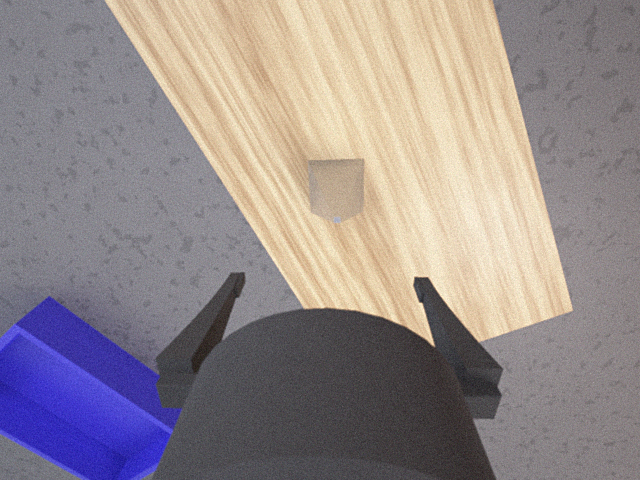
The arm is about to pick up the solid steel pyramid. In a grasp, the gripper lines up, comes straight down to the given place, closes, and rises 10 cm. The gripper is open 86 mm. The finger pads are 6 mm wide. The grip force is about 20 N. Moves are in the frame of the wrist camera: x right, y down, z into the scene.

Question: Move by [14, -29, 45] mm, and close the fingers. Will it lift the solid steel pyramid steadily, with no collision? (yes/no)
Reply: no
